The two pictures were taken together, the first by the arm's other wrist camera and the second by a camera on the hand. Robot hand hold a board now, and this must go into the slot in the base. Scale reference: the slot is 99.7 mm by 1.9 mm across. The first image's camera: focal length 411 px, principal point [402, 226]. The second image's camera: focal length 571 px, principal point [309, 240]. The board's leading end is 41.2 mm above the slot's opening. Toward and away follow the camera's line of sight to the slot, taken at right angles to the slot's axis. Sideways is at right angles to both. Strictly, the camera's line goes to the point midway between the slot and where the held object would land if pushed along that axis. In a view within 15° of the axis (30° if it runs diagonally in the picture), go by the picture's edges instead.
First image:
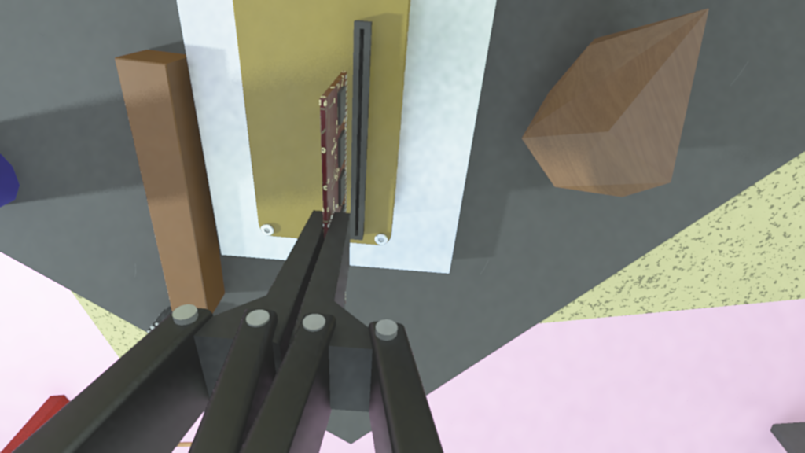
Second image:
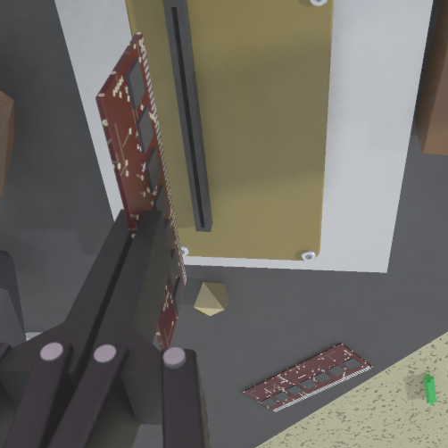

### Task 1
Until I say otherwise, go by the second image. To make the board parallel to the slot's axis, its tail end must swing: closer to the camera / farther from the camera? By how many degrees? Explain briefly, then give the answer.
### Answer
If it were straight, the board would be seen about 39° from end-on
It's seen about 39° from end-on
Its tail end leans 39 - 39 = 0°
Answer: 0 deg

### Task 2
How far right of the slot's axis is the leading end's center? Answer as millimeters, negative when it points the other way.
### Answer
-3.0

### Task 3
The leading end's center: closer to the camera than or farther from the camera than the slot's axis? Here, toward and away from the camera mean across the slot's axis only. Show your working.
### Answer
The second image: leading end at [166, 177], slot at [190, 133]
The first image: leading end at [344, 203], slot at [358, 146]
Let g be the gap along the axis, d the offset away from the second image's camera, and s the offset to the right in the second image
s ≈ -3.0 mm
In the second image it looks 16.4 mm out along the axis: 0.57 g + 0.82 d + 0.01 s = 16.4
In the first image it looks 22.9 mm out along the axis: 0.36 g - 0.93 d - 0.09 s = 22.9
Solving: g = 41.0 mm, d = -8.5 mm
Answer: Closer

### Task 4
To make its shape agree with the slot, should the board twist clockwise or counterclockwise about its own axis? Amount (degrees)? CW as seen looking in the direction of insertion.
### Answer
0 deg
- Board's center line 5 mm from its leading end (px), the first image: [342, 209]
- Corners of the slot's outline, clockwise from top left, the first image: [359, 34], [364, 35], [358, 232], [354, 232]
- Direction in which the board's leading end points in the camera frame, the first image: [0.03, -0.51, 0.86]
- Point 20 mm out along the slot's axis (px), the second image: [180, 162]
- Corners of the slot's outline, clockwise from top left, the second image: [171, 13], [177, 14], [204, 223], [200, 223]
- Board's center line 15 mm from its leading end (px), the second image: [156, 205]
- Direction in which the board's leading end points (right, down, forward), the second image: [0.03, -0.68, 0.74]
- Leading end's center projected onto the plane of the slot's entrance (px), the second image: [188, 114]
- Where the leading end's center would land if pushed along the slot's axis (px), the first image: [357, 163]
